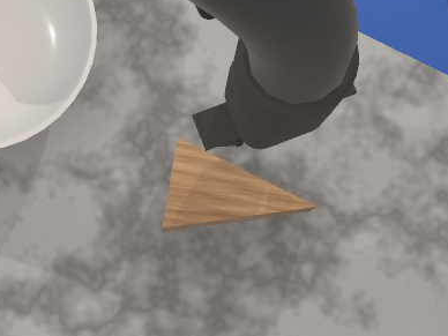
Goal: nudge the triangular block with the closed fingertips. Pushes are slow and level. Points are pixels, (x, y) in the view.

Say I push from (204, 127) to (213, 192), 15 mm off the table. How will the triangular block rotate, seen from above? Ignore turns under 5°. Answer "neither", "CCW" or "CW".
CCW
